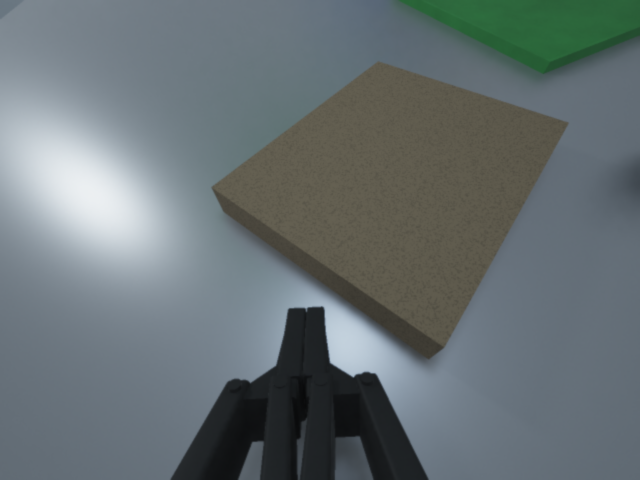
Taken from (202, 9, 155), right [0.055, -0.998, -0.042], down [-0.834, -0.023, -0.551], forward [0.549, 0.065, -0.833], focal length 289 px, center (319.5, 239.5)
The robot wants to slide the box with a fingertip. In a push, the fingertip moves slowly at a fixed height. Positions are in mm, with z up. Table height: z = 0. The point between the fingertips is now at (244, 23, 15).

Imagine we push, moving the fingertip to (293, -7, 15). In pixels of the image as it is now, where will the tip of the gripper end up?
(366, 244)

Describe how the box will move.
It slides along with almost no turn.

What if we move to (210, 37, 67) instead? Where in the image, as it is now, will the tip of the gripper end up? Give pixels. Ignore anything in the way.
(233, 391)
